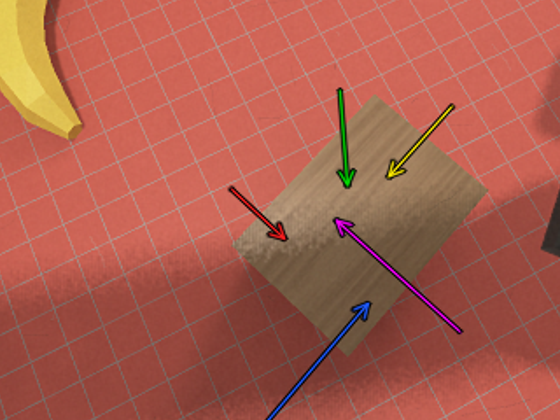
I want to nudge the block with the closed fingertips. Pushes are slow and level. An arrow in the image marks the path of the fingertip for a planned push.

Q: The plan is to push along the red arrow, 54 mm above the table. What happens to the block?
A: It slides, and turns counterclockwise by about 20° (seen from above).
